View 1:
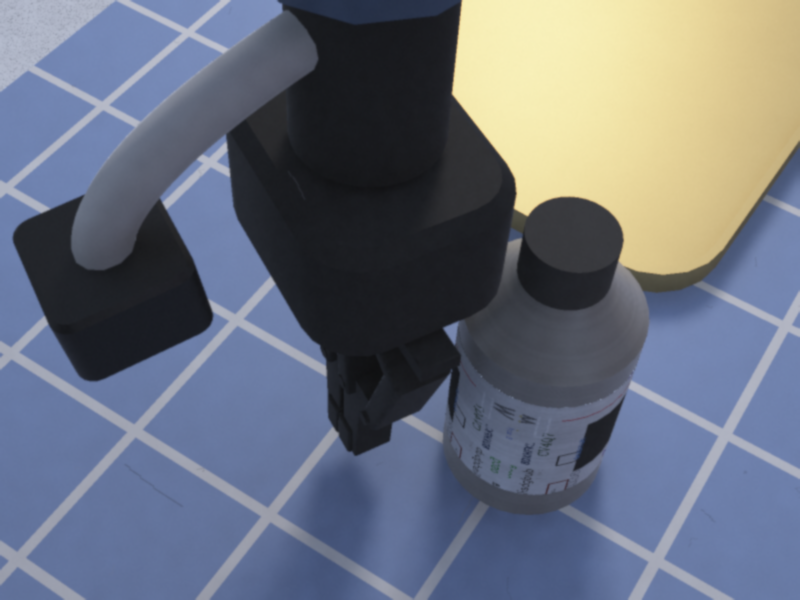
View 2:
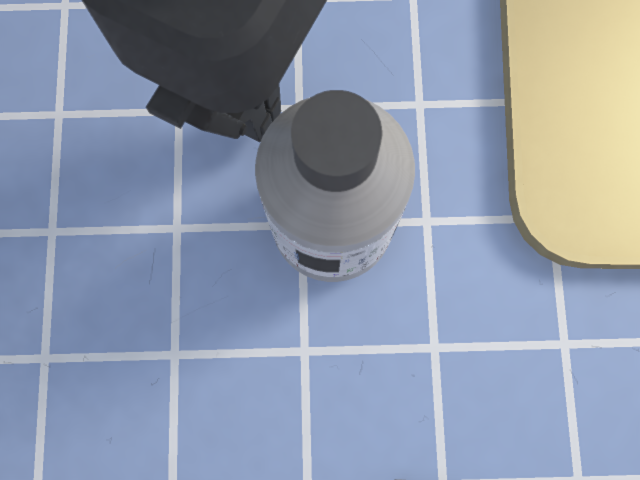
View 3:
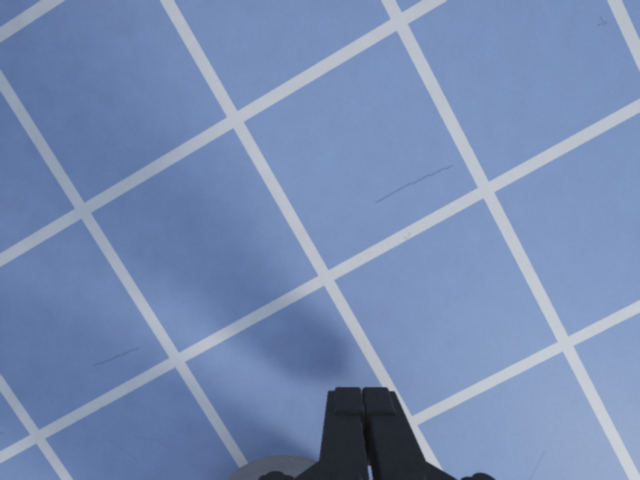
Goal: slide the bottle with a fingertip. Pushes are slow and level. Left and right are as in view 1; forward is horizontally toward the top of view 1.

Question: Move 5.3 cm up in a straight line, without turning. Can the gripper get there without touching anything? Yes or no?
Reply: Yes
